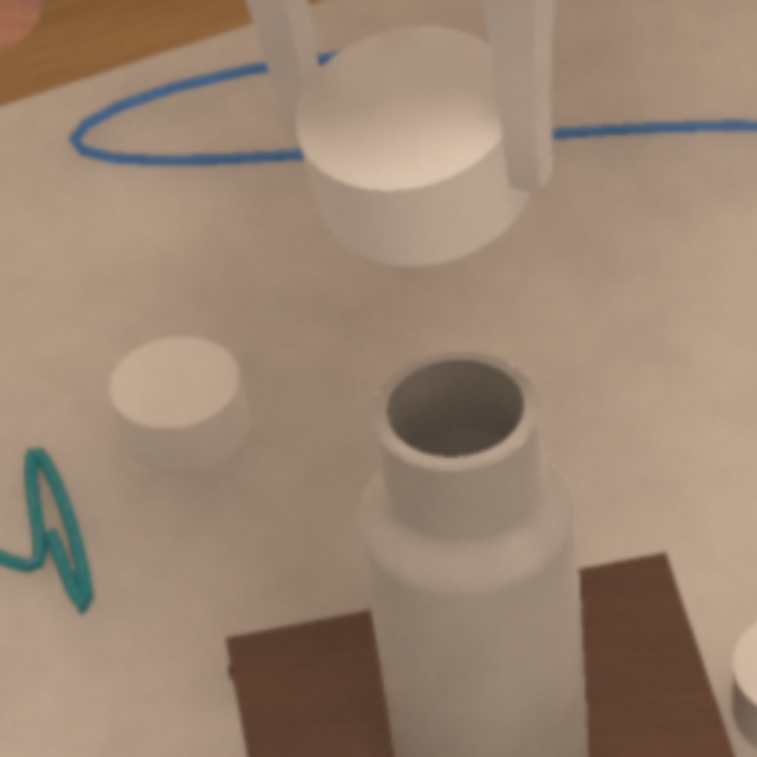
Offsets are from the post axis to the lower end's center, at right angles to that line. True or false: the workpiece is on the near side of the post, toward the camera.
True
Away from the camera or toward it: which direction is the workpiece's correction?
Away from the camera.
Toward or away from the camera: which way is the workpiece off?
Toward the camera
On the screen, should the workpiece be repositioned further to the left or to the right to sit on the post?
It should be repositioned further to the right.
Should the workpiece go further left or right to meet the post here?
right
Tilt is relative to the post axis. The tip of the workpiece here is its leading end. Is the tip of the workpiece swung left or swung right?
It's swung right.
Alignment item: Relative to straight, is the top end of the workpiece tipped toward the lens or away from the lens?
The top end is tipped 6° toward the lens.
